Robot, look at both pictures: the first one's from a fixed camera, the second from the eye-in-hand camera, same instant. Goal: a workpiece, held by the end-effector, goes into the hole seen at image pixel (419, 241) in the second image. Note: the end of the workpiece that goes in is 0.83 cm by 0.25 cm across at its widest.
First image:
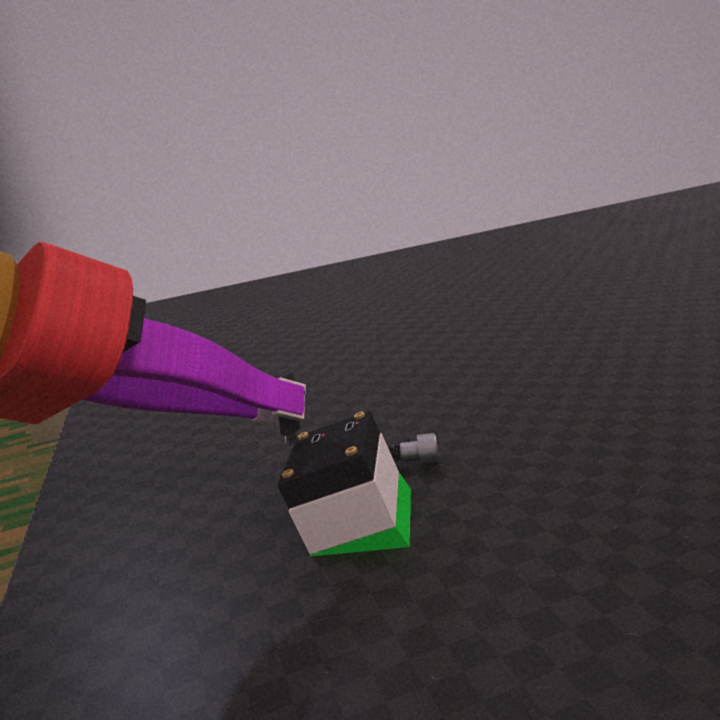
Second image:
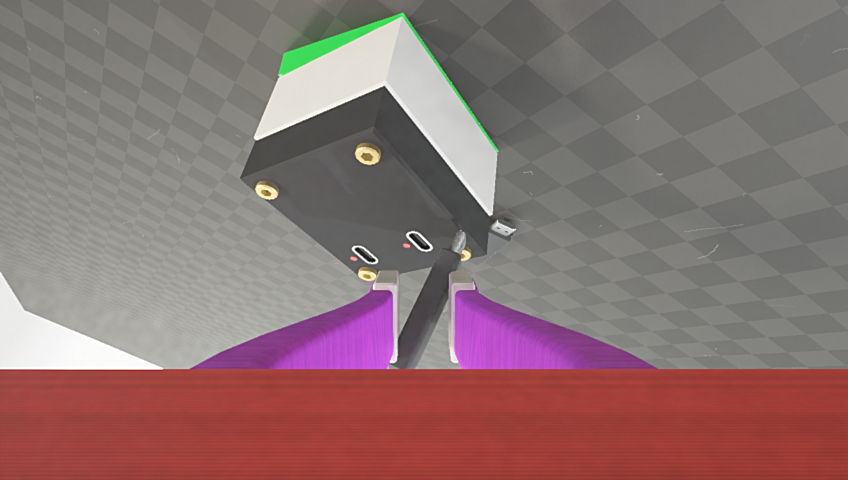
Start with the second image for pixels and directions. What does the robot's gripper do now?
Tilt the workpiece's rear end 16 degrees to the right and 10 degrees nearer to the camera, pivoting on its tip. Turn it 32 degrees anticlockwise, as seen from its rear end. Move the workpiece 0.0116 m to the left and 0.0076 m further from the camera. Then slide it straight in.

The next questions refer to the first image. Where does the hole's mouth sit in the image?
(315, 438)

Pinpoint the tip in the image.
(291, 443)

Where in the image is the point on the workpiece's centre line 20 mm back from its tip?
(288, 409)

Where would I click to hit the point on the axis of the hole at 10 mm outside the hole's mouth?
(308, 422)

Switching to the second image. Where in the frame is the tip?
(462, 237)

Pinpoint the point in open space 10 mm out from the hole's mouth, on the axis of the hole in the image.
(414, 271)

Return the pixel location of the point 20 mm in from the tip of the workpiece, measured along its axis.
(432, 300)

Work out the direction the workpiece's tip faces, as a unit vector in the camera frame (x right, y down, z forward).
[0.41, -0.83, 0.37]

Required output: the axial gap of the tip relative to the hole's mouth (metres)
0.0017

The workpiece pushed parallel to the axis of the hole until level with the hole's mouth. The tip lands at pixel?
(462, 232)

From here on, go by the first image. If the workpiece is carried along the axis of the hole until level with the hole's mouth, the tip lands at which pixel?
(293, 446)

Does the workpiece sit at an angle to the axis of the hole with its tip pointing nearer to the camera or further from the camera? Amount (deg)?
8 degrees further

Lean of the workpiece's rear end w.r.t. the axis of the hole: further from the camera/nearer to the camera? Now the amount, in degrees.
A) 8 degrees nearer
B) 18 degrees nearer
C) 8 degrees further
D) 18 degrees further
A
